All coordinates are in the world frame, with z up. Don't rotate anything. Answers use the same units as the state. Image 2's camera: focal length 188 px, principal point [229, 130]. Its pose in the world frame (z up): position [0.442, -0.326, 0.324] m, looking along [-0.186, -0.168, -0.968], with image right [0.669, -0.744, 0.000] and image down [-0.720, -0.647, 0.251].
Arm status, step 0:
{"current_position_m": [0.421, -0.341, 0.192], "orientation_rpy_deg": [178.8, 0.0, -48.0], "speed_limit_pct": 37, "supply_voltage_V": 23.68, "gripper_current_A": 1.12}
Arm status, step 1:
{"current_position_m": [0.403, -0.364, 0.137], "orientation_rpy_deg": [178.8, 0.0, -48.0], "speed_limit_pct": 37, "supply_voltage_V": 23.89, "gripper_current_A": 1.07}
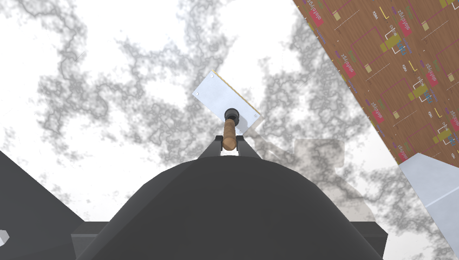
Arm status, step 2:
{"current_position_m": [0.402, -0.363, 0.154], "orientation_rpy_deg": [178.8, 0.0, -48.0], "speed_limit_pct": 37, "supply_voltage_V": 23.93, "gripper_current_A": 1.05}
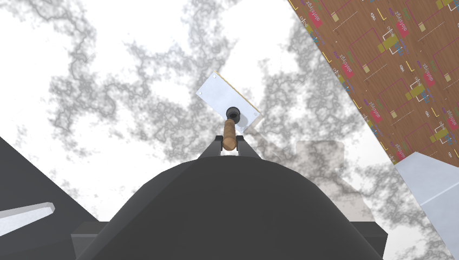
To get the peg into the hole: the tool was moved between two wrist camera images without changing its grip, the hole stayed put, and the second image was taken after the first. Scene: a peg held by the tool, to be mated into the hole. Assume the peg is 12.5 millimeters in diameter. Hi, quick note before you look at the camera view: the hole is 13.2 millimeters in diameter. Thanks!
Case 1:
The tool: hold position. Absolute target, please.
[0.402, -0.363, 0.154]
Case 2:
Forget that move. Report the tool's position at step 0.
[0.421, -0.341, 0.192]
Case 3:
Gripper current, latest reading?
1.05 A
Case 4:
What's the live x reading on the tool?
0.402 m
